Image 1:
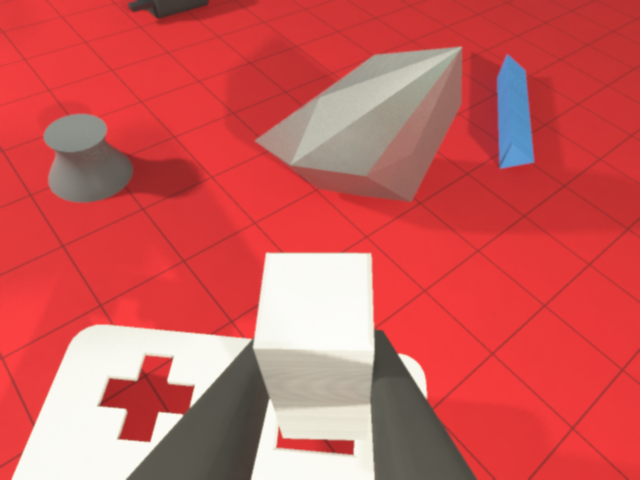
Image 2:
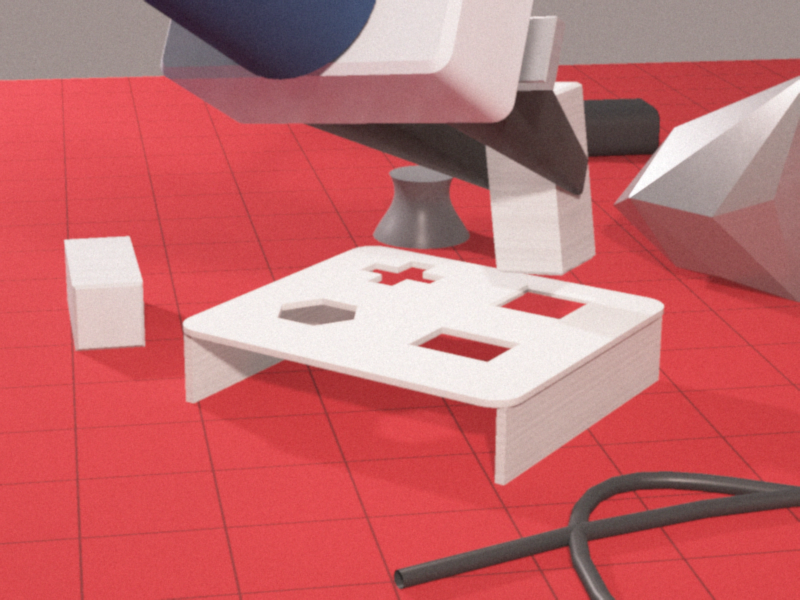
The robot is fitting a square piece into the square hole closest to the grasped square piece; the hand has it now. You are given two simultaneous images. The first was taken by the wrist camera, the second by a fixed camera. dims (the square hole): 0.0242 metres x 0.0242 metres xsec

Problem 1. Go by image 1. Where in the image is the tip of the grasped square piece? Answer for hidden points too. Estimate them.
[326, 399]
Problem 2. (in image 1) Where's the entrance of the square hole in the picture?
[318, 411]
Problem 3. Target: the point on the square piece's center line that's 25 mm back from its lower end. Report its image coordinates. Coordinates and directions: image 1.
[322, 363]
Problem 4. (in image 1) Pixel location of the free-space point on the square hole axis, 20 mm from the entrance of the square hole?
[323, 386]
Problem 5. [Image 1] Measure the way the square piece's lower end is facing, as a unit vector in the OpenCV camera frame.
[0.05, 0.63, 0.78]
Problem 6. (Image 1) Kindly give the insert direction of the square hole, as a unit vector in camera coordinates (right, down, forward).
[-0.08, 0.63, 0.78]
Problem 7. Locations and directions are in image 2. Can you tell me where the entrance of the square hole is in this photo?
[543, 301]
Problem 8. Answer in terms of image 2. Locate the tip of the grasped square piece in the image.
[546, 265]
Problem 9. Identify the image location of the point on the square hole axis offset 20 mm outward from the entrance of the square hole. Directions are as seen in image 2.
[545, 242]
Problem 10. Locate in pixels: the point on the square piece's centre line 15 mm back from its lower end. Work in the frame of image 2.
[542, 220]
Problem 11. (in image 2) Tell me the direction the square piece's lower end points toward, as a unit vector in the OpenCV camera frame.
[0.10, 0.96, 0.24]
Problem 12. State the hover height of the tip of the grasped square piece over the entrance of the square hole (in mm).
12.8
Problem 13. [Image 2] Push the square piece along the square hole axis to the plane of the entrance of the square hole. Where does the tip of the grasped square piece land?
[545, 303]
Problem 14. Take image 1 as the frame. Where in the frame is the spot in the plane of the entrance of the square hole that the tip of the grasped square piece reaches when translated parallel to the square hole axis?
[322, 414]
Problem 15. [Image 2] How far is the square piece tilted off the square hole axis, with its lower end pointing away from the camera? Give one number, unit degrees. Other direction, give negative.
-3.2
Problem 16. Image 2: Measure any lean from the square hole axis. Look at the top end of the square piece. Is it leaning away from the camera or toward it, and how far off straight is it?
Away from the camera, 3.2 degrees
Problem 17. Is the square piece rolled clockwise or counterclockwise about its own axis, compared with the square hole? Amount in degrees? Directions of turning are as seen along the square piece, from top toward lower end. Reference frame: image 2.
1.5° counterclockwise
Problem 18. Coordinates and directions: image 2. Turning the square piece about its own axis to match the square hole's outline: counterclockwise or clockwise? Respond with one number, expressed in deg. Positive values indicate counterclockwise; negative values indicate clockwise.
-1.5
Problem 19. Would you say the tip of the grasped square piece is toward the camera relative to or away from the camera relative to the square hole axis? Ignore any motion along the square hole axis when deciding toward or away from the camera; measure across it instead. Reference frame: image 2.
toward
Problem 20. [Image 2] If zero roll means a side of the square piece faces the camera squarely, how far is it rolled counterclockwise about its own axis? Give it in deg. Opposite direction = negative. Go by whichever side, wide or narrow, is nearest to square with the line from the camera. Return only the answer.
-28.4
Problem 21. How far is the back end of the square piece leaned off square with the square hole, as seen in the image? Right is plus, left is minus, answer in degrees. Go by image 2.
-6.7°
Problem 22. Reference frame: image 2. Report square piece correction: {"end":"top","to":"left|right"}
{"end":"top","to":"right"}
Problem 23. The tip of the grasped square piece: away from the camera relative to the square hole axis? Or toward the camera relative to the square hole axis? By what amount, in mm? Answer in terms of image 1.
0.7 mm toward
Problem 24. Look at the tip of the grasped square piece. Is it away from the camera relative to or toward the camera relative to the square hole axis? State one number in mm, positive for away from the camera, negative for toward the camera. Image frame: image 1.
-0.7
